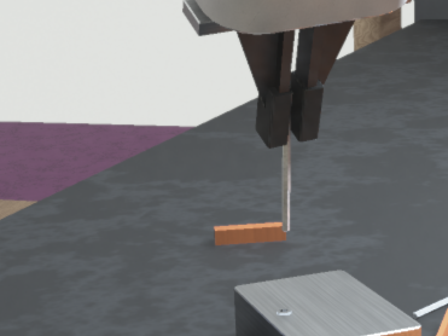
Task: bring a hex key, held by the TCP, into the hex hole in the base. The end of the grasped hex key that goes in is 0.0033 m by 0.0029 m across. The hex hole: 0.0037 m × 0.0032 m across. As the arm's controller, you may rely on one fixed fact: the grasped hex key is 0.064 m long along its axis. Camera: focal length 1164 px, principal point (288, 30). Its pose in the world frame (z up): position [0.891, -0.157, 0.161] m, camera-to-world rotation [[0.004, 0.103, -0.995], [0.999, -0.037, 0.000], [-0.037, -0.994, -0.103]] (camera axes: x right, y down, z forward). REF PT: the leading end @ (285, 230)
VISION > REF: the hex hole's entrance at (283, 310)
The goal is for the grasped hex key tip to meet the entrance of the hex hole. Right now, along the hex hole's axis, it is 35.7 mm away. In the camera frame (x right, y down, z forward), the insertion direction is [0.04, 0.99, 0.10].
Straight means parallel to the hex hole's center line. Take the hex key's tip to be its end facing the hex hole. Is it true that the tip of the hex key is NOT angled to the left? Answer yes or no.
no
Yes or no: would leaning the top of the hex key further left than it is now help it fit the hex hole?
yes
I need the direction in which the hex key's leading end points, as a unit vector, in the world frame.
[-0.01, -0.05, -1.00]
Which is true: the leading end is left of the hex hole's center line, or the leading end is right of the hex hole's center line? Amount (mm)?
right, 2 mm
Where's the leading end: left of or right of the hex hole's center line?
right
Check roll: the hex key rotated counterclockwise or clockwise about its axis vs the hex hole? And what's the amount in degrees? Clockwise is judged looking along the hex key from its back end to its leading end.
Hard to tell from this view: somewhere between 26° clockwise and 42° counterclockwise. A closer look or another angle would help.
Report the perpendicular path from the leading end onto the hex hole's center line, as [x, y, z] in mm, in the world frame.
[-5.7, -2.1, 0.0]
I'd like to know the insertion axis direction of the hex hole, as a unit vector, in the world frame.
[0.00, 0.00, -1.00]
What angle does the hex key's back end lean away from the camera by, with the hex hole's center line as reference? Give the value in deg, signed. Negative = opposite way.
-1
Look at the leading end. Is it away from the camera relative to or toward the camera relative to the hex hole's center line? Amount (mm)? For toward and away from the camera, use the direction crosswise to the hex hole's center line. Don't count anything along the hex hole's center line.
toward, 6 mm
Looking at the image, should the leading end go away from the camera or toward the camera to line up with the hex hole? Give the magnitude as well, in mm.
away, 6 mm
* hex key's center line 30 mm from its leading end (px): (286, 158)
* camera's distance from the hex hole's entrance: 50.0 cm
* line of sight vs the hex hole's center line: 71°
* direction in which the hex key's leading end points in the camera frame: [-0.01, 0.99, 0.12]
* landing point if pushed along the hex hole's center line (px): (288, 315)
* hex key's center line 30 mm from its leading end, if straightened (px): (282, 158)
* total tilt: 3°
